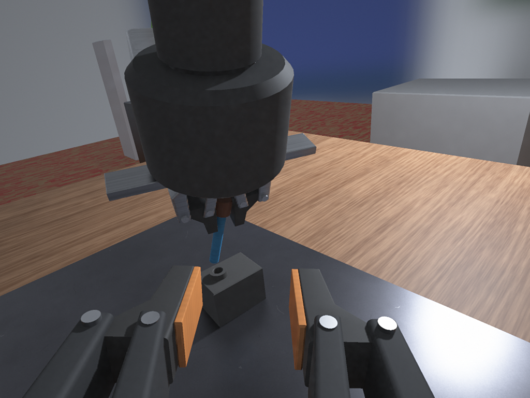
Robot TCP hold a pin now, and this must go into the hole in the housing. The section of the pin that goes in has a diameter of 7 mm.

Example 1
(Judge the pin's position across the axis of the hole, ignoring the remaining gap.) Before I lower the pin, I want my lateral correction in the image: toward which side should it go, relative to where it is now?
The right.

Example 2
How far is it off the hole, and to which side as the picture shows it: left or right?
1 mm to the left

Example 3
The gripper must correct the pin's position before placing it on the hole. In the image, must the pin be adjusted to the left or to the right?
To the right

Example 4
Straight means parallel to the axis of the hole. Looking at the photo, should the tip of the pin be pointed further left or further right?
It should be pointed further right.

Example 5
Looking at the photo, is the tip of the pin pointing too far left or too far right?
It's pointing too far left.

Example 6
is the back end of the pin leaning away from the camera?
no

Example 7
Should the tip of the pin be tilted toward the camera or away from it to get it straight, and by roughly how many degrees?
Toward the camera, 13°

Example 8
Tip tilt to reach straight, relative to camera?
13° toward the camera.
